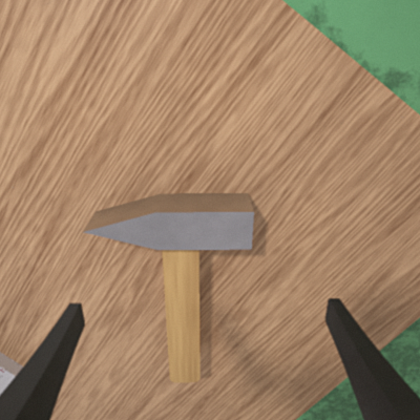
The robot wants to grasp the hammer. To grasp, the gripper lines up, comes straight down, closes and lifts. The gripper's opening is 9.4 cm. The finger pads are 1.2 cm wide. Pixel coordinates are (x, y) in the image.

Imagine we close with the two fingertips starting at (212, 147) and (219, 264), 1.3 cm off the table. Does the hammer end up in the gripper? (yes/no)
yes
